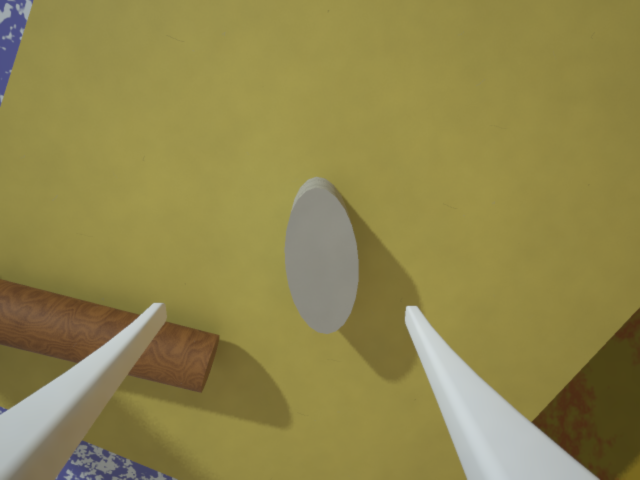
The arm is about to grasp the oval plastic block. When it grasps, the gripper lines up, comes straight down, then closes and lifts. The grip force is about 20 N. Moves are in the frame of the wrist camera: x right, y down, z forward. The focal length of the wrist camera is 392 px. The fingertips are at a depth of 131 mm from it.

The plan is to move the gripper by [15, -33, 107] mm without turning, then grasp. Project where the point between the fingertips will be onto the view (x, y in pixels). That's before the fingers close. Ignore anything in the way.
[325, 225]

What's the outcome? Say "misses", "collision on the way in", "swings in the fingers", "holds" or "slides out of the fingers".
holds
